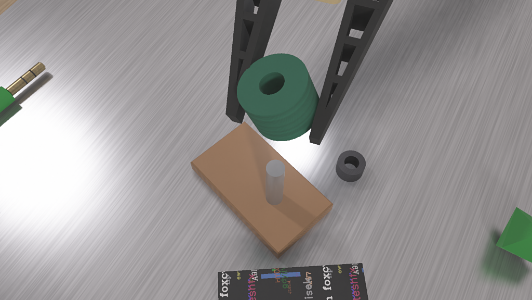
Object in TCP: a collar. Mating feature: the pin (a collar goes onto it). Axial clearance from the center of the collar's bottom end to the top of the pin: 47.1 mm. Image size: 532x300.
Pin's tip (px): [275, 168]
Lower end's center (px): [287, 111]
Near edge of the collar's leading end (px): [285, 141]
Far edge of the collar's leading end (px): [288, 83]
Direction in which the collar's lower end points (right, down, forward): [0.34, 0.47, 0.82]
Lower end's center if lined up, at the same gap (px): [277, 116]
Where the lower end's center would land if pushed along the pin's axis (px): [283, 163]
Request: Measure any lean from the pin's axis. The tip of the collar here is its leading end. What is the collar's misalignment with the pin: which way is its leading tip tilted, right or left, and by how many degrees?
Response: Right, 20 degrees
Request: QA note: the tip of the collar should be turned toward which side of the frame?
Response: Left
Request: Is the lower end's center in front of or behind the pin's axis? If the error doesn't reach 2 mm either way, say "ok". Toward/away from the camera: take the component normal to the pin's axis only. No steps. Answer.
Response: Behind
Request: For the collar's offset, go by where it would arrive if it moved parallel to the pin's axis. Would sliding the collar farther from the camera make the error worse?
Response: Yes
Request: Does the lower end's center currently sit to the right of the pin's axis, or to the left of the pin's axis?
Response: Right
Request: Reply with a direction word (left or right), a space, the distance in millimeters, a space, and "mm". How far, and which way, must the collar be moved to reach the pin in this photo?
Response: left 3.9 mm
